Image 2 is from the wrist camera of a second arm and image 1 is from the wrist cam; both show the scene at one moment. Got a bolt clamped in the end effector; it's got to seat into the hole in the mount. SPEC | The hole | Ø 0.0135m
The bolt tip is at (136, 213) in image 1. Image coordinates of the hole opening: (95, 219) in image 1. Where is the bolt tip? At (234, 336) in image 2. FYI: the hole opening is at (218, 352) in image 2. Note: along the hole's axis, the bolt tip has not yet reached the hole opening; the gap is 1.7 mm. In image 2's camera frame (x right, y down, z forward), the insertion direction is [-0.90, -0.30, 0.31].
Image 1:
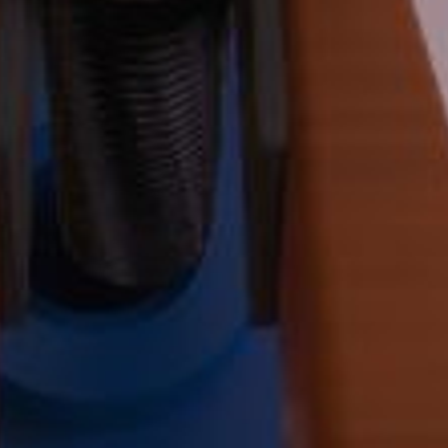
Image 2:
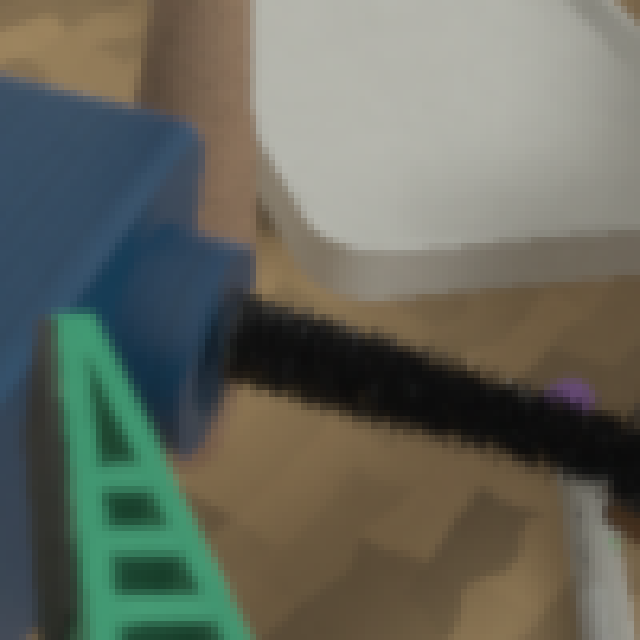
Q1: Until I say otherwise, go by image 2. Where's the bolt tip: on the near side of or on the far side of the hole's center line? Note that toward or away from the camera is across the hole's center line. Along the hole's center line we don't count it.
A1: Near side

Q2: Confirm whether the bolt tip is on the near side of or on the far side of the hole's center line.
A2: Near side

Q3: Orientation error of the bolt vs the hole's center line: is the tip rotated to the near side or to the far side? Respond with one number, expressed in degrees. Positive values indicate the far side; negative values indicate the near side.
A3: -1

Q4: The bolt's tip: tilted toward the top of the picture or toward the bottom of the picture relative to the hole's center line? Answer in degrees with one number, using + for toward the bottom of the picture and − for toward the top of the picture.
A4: 0

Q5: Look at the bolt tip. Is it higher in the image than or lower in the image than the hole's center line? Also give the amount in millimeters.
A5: Higher, 2.5 mm
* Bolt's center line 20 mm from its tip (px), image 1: (136, 123)
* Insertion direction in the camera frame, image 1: [-0.01, 0.49, 0.87]
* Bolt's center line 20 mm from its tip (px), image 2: (393, 384)
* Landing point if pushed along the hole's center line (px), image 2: (220, 332)
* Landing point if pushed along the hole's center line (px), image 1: (136, 220)
